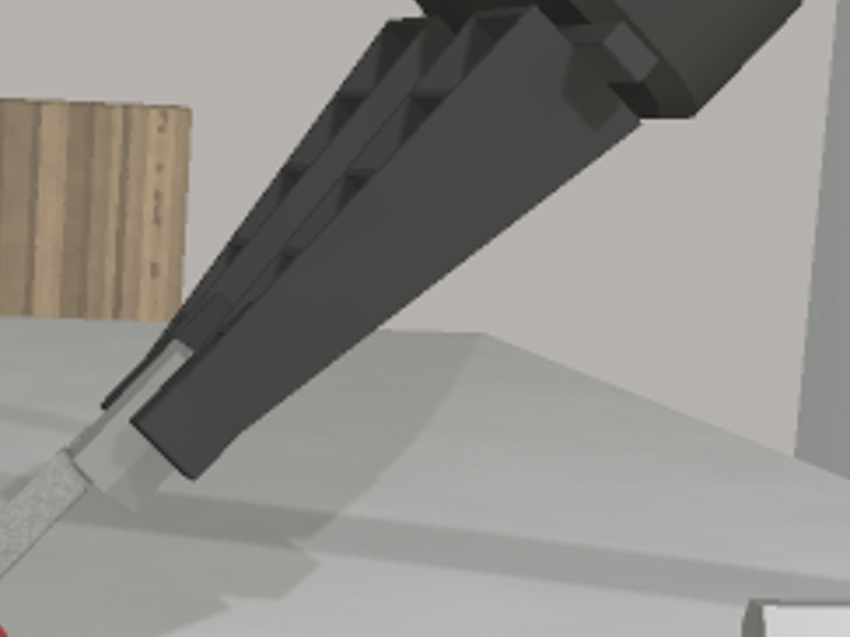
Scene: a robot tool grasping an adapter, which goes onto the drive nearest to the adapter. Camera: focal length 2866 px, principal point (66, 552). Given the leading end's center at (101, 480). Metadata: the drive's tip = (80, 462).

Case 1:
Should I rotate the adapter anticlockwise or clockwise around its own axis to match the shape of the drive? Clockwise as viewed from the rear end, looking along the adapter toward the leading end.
Clockwise
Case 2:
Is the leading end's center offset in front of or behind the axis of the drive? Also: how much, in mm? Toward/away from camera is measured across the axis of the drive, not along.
Hard to tell from this view: probably between 10.0 mm in front and 5.0 mm behind. I'd look again from closer, or from another side.
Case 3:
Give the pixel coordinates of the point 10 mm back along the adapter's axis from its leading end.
(135, 445)
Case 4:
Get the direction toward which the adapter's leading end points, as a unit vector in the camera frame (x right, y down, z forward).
[-0.68, 0.70, 0.24]
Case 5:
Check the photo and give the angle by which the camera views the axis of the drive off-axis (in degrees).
77.9
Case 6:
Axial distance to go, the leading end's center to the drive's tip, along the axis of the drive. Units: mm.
0.5 mm
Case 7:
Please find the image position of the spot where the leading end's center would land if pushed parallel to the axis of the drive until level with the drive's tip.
(100, 481)
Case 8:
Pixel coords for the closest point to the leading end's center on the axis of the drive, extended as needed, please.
(81, 460)
